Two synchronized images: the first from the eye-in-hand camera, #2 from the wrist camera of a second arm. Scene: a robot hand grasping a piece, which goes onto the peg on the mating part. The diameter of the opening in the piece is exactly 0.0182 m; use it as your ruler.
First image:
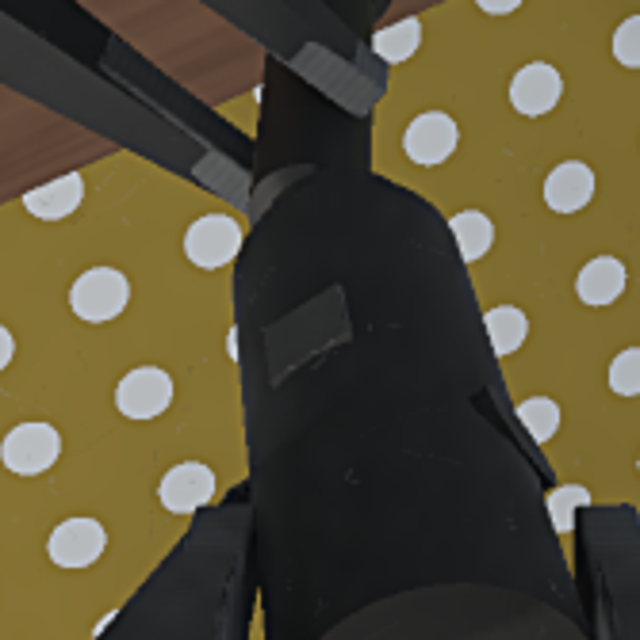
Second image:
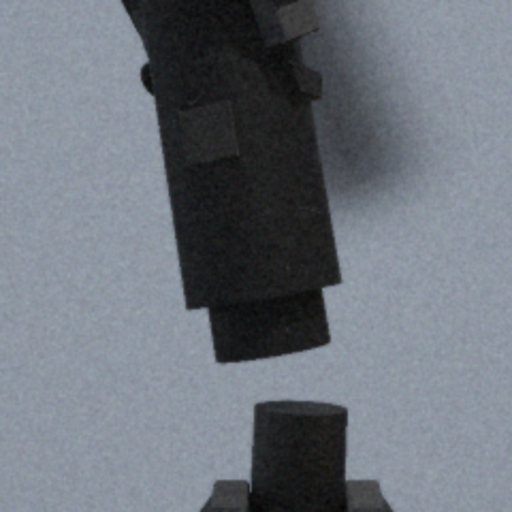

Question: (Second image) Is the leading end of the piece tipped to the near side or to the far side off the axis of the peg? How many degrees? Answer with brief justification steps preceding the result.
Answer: If it were straight, the piece would be seen about 85° from end-on
It's seen about 85° from end-on
Its back end leans 85 - 85 = 0°
Final answer: 0°

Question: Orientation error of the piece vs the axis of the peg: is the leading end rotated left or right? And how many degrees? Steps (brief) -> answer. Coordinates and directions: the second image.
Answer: Leading end at [273, 352]
50 mm back along its center line: [231, 91]
If it were straight, that would be at [285, 88]
The difference has a component of 53.8 px left
At about 5.17 px/mm, that's 53.8 / 5.17 = 10.4 mm
Its back end leans asin(10.4 / 50) = 12° that way, so its leading end points right
Final answer: Right, 12°

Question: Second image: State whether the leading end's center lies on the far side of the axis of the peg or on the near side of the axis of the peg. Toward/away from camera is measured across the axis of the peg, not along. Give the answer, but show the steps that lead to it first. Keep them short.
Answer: The second image: leading end at [273, 352], peg at [300, 407]
The first image: leading end at [339, 239], peg at [309, 213]
Let g be the gap along the axis, d the offset away from the second image's camera, and s the offset to the right in the second image
s ≈ -5.5 mm
In the second image it looks 9.7 mm out along the axis: 0.99 g + 0.15 d = 9.7
In the first image it looks 4.2 mm across the axis (right is positive): 0.82 d - 0.57 s = 4.2
Solving: g = 9.6 mm, d = 1.3 mm
Final answer: Far side

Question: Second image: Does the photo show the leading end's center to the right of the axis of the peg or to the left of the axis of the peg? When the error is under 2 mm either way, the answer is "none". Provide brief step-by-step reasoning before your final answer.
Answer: Leading end at [273, 352], peg at [300, 407]
Gap along the axis ≈ 9.6 mm
Pushed straight on, it lands at [271, 405]
Its miss has a component of 29.7 px left
Scale that way ≈ 5.41 px/mm
Offset = 29.7 / 5.41 = 5.5 mm
Final answer: Left

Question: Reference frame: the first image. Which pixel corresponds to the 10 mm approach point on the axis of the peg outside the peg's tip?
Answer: [306, 261]

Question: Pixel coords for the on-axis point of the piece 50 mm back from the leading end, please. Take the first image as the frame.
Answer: [390, 477]

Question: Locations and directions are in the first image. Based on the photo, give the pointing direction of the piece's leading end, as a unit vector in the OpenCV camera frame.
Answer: [-0.12, -0.31, 0.94]

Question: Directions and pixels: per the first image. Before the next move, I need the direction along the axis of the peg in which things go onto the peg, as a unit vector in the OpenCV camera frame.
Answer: [0.02, -0.46, 0.89]

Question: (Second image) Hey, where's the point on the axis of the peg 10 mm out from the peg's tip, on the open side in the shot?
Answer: [303, 352]

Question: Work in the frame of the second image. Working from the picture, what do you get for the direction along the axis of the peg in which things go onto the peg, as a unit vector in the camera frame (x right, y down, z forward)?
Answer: [-0.04, 0.99, -0.13]

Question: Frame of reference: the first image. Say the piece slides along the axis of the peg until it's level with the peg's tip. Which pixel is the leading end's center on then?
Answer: [341, 194]
